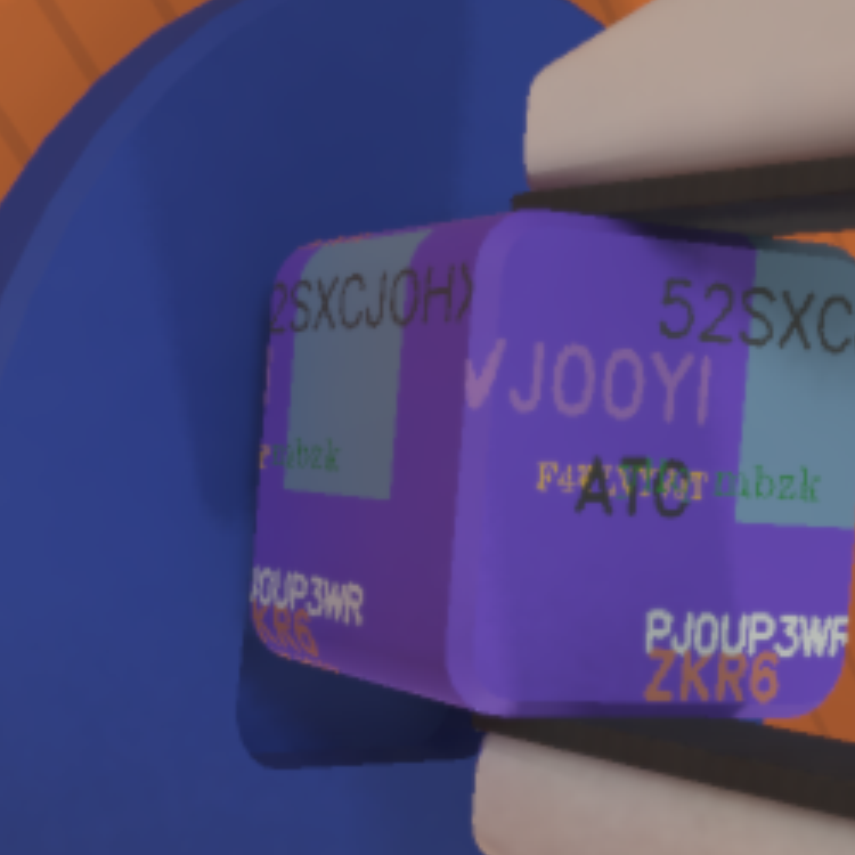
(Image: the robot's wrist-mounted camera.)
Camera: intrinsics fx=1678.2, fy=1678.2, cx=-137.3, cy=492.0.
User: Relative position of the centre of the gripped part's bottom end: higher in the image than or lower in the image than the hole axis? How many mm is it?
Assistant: 7.7 mm higher
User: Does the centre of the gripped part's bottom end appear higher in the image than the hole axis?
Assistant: Yes
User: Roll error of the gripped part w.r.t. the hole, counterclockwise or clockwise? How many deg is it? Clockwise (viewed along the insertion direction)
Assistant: 1° counterclockwise
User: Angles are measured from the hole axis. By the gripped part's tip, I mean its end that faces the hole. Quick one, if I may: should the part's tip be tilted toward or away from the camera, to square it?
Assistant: Toward
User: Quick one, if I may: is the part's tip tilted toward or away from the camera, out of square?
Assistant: Away
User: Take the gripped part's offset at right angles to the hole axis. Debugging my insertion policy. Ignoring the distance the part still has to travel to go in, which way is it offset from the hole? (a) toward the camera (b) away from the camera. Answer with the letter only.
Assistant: a
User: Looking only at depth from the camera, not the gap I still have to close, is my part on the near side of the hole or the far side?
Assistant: It's on the near side.
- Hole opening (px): (394, 562)
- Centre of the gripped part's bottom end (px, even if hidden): (432, 458)
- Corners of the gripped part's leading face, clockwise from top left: (281, 254), (601, 286), (572, 648), (253, 641)
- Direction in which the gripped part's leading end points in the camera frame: [-0.30, -0.06, 0.95]
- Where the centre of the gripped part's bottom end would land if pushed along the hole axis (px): (356, 453)
